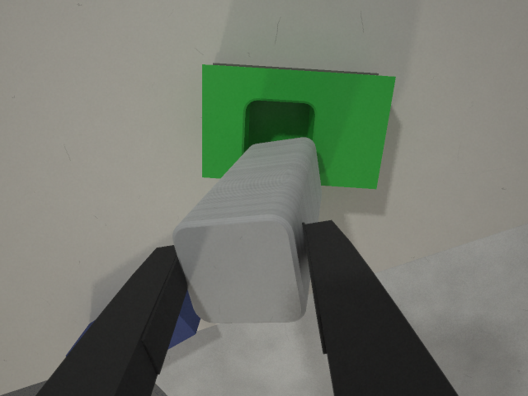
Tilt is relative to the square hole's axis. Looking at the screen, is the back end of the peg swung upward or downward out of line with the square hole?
downward
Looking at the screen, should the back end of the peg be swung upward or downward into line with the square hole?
upward
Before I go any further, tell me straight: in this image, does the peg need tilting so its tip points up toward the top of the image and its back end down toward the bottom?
No
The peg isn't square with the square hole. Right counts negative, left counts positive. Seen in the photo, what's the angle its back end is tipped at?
9°
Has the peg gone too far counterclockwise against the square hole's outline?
Yes
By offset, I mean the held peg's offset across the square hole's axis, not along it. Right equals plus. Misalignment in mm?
3.2 mm
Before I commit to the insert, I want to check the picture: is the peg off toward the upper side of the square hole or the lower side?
It's off toward the lower side in the picture.
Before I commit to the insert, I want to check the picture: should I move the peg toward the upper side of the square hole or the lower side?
Move it toward the upper side in the picture.
